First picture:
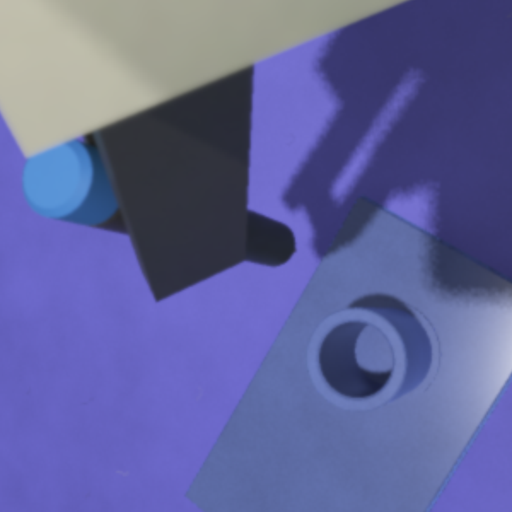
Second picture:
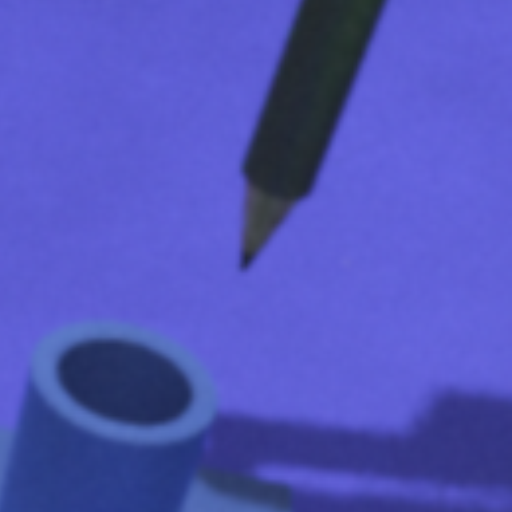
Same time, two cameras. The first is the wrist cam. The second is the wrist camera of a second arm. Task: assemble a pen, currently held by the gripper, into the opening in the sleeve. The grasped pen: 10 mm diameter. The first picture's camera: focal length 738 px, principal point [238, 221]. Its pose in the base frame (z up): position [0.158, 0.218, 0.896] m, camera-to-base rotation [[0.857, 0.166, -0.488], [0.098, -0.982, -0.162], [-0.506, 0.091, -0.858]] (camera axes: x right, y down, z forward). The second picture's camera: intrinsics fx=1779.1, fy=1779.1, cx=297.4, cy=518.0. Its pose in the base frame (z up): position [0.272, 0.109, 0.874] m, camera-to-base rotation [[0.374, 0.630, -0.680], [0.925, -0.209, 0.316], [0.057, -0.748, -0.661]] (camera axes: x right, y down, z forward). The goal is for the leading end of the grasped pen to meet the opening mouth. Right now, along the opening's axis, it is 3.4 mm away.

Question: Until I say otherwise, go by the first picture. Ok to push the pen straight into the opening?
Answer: No. Tilt the pen's rear end 2° farther from the camera, pivoting on its leading end. Move the pen 25.1 mm down in the image and 13.6 mm closer to the camera. Then push it straight in.
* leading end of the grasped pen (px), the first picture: [294, 250]
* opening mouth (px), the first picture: [354, 359]
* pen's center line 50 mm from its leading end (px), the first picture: [207, 223]
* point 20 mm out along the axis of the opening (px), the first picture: [328, 365]
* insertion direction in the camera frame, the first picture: [0.41, 0.11, 0.91]
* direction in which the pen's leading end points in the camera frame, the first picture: [0.37, 0.13, 0.92]
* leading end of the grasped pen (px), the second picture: [242, 269]
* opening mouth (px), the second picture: [126, 377]
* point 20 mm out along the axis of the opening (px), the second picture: [163, 245]
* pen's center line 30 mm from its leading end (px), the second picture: [314, 78]
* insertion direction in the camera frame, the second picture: [-0.28, 0.72, 0.63]
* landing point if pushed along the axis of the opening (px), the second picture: [236, 289]
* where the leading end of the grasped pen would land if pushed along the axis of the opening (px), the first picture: [299, 251]

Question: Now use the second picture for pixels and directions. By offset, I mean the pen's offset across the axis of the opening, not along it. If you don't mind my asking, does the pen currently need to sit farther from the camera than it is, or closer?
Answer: closer

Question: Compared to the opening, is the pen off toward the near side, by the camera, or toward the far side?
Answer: Toward the far side, 26.6 mm.
